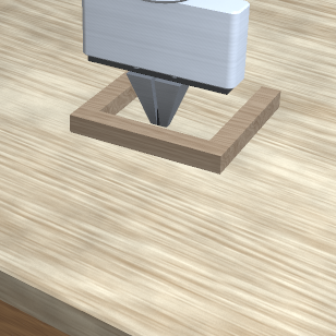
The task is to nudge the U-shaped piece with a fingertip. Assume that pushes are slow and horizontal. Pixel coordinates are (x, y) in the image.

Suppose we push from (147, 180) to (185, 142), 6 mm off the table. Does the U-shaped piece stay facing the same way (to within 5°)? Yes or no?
No
